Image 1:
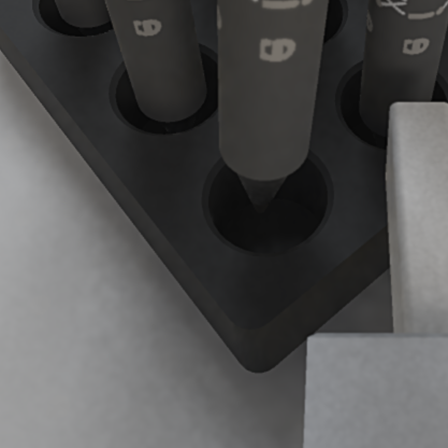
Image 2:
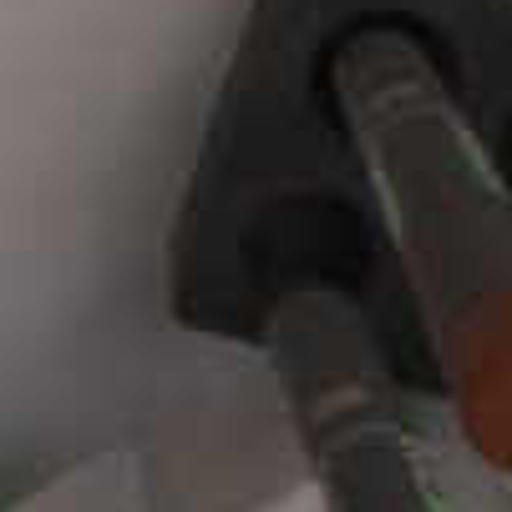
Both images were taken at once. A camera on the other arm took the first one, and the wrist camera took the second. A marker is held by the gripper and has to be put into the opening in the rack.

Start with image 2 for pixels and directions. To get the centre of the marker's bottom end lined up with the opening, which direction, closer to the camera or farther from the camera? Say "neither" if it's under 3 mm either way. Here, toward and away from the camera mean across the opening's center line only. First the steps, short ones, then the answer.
Image 2: leading end at [285, 268], opening at [310, 256]
Image 1: leading end at [260, 209], opening at [268, 194]
Let g be the gap along the axis, d the offset away from image 2's camera, and s the offset to the right in image 2
s ≈ -4.1 mm
In image 2 it looks 1.0 mm out along the axis: 0.44 g + 0.9 d + 0.02 s = 1.0
In image 1 it looks -2.5 mm out along the axis: 0.47 g - 0.39 d + 0.79 s = -2.5
Solving: g = 1.8 mm, d = 0.3 mm
So: neither
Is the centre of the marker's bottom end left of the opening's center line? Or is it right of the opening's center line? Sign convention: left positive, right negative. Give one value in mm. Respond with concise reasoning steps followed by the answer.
Leading end at [285, 268], opening at [310, 256]
Gap along the axis ≈ 1.9 mm
Pushed straight in, it lands at [284, 262]
Its miss has a component of 26.8 px left
Scale that way ≈ 6.52 px/mm
Offset = 26.8 / 6.52 = 4.1 mm
So: +4.1
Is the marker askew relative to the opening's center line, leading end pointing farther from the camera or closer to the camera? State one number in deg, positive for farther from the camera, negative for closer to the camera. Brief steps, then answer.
If it were straight, the marker would be seen about 27° from end-on
It's seen about 30° from end-on
Its rear end leans 30 - 27 = 3° farther from the camera, so its leading end points closer to the camera
So: -3
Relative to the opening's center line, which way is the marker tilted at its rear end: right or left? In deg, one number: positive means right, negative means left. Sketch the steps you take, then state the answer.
Leading end at [285, 268]
50 mm back along its center line: [364, 456]
If it were straight, that would be at [318, 449]
The difference has a component of 43.8 px right
At about 8.22 px/mm, that's 43.8 / 8.22 = 5.3 mm
Its rear end leans asin(5.3 / 50) = 6° that way, so its leading end points left
So: +6
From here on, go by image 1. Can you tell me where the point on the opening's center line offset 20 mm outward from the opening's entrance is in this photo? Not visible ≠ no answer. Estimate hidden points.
[262, 131]
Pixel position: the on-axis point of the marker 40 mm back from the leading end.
[270, 45]
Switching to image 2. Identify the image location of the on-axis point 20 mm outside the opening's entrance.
[324, 317]
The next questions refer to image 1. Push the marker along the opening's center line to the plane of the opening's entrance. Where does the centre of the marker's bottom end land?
[260, 215]
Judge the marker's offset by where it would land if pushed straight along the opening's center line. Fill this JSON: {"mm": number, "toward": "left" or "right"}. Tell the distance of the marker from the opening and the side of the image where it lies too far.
{"mm": 1.6, "toward": "left"}
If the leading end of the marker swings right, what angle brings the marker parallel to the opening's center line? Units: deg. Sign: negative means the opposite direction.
+5
